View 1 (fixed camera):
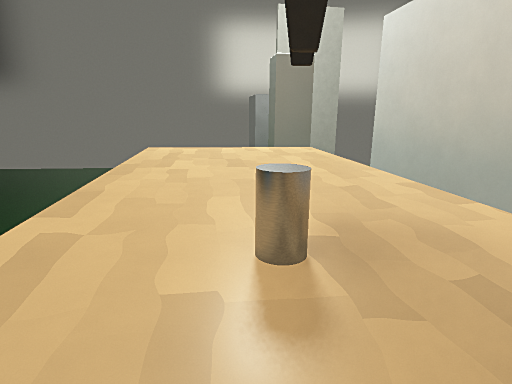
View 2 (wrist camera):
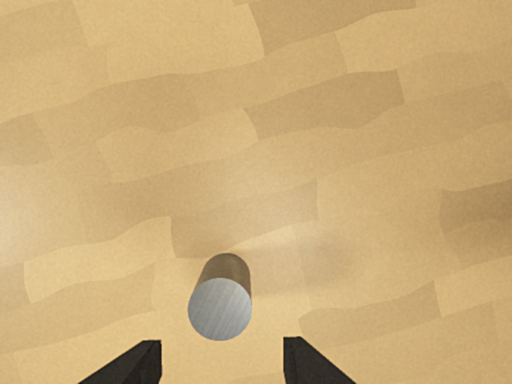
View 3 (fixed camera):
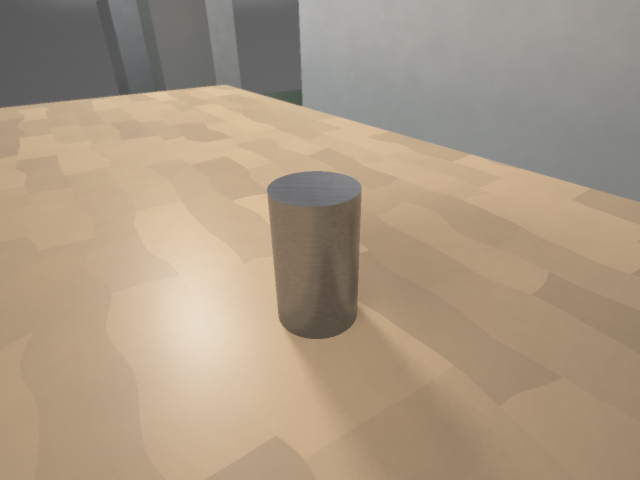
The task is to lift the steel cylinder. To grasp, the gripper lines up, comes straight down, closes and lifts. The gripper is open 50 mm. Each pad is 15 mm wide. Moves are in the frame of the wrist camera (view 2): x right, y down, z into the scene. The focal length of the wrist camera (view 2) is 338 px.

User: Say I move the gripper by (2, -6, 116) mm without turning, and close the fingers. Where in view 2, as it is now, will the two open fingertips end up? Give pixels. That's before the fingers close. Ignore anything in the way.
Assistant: (207, 274) and (273, 273)

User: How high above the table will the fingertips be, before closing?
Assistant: 27 mm

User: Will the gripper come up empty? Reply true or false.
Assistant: true
